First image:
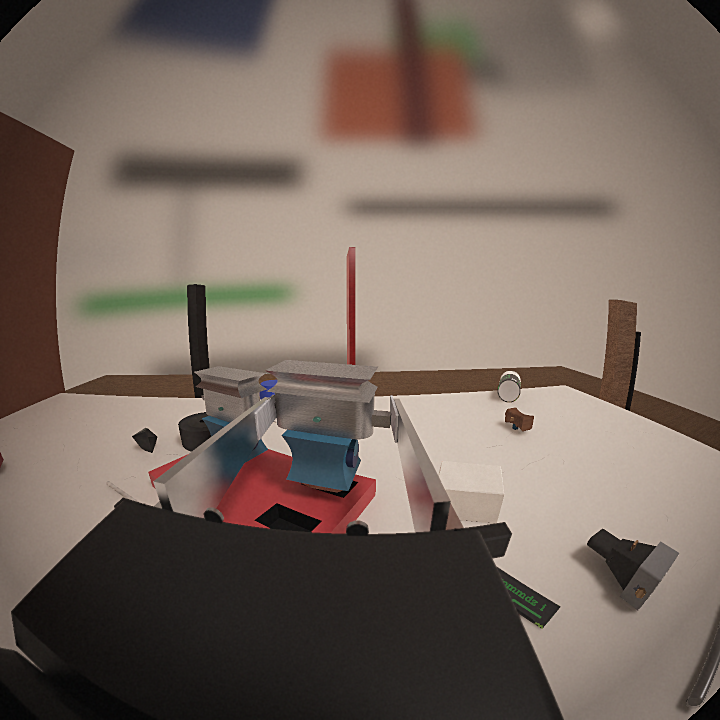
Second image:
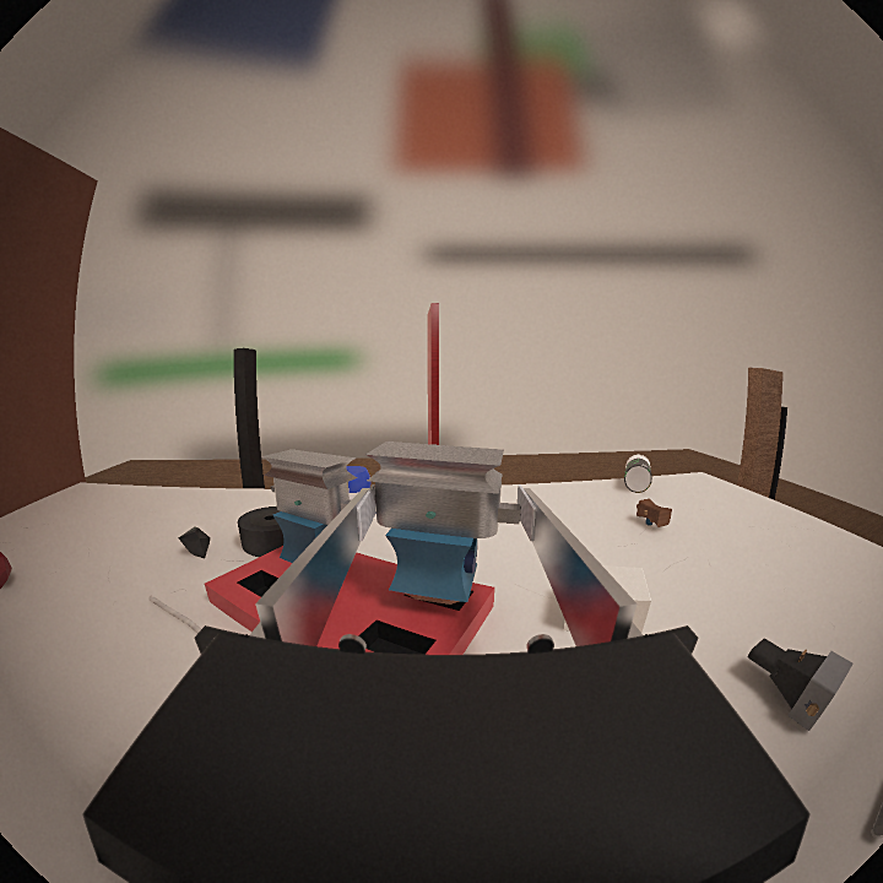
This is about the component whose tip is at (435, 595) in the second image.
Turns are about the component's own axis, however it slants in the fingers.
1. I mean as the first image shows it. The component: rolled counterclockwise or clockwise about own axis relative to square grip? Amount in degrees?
Clockwise, 12°
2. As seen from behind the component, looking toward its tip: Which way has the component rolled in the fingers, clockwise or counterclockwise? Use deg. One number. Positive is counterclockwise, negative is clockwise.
-12
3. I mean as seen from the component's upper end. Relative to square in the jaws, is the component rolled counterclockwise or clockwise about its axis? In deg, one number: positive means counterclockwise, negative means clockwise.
-12
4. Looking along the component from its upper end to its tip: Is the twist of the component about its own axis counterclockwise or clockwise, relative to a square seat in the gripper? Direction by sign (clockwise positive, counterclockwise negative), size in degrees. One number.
+12
